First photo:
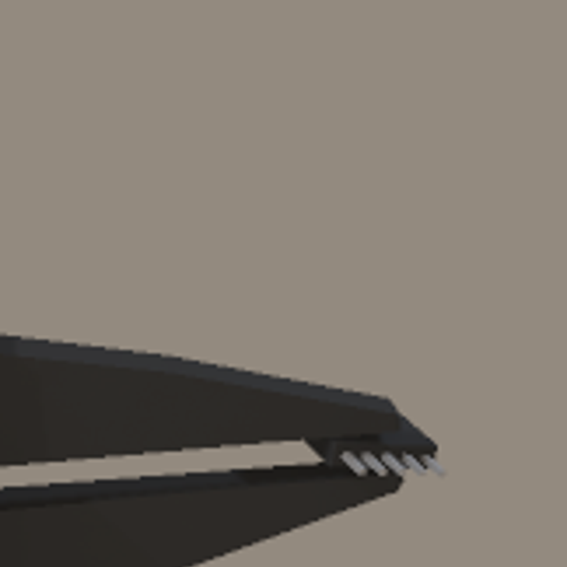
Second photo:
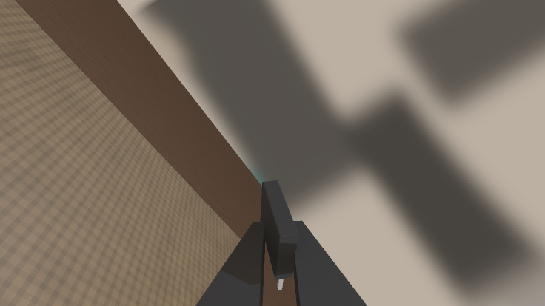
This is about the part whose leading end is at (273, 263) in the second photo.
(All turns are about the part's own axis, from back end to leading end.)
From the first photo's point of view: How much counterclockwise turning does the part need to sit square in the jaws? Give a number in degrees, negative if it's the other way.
13.1
